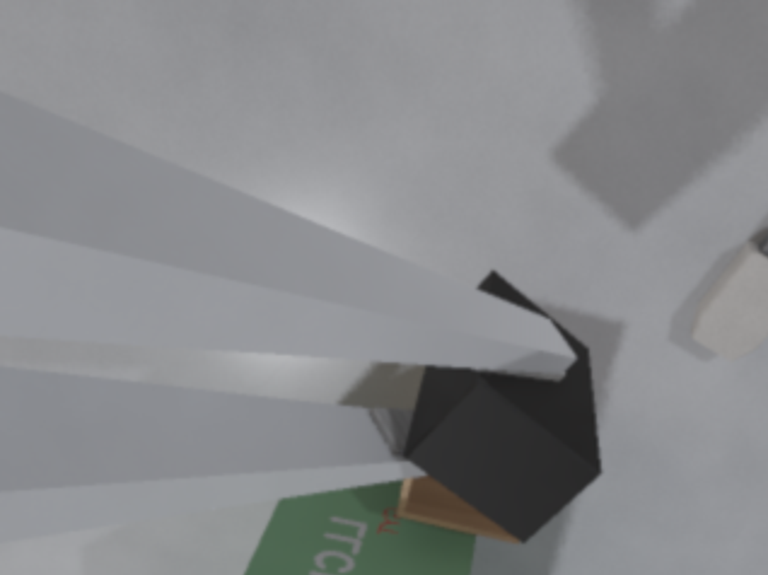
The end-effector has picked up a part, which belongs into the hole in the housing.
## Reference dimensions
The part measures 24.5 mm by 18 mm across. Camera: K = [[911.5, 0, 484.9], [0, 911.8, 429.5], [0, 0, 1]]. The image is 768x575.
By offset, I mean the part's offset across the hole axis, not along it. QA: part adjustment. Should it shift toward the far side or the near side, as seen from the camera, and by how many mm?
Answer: Far side, 41.6 mm
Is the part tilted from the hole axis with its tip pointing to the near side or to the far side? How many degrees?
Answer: Far side, 3°
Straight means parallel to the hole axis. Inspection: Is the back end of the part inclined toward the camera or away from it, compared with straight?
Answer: The back end is inclined 3° toward the camera.
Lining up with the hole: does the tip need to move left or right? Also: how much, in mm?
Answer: Left, 3.5 mm
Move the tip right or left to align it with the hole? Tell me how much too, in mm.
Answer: Left, 3.5 mm
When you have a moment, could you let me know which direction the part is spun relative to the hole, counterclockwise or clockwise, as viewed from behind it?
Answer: Clockwise
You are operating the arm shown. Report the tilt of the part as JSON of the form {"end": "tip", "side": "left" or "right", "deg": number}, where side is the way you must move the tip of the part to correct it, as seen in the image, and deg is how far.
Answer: {"end": "tip", "side": "right", "deg": 2}
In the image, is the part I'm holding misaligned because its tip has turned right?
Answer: No
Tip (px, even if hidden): x=511, y=340
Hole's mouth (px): x=467, y=492
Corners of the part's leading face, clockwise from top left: x=493, y=271, x=585, y=347, x=527, y=404, x=437, y=333
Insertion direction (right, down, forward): [0.09, -0.53, 0.84]
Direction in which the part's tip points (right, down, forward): [0.05, -0.50, 0.86]
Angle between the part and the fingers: 44°
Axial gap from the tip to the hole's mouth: 4.7 mm
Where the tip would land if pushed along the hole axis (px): x=512, y=329
